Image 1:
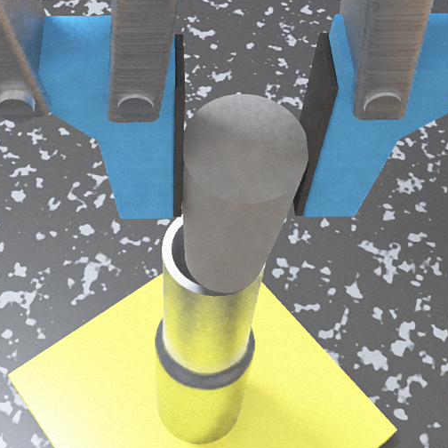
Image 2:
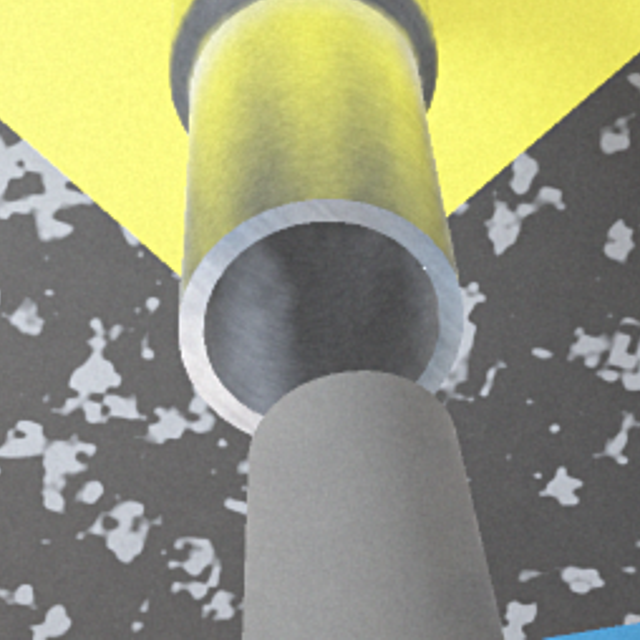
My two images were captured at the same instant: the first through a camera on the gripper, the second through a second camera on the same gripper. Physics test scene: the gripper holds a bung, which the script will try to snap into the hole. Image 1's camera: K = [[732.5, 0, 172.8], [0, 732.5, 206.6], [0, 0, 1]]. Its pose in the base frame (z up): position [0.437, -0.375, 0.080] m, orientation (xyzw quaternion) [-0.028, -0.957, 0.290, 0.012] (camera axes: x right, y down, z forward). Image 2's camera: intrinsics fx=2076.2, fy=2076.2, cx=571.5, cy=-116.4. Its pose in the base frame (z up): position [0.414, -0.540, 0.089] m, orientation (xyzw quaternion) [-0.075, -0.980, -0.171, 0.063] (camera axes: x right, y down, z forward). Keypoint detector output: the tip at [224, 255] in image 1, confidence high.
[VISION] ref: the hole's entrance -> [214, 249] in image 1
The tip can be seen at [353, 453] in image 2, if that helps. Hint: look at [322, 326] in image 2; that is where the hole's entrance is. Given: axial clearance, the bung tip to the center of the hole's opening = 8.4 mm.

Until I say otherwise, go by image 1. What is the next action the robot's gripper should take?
Swing the bung's back end 7.4° farther from the camera, pivoting on its tip. Shift the bung 2.2 mm left and 6.1 mm farther from the camera. Then push it straight in.

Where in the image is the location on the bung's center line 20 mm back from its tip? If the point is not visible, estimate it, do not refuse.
[232, 211]

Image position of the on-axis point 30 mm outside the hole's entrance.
[223, 164]

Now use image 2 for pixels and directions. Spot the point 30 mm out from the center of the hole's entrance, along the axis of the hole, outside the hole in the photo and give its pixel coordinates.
[339, 566]

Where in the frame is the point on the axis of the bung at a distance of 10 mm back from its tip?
[362, 548]

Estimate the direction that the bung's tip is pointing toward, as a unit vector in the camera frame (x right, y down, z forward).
[-0.16, -0.44, 0.88]

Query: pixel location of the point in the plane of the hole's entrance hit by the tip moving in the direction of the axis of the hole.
[348, 392]

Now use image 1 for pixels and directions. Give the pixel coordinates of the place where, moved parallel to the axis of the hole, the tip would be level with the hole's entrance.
[222, 275]
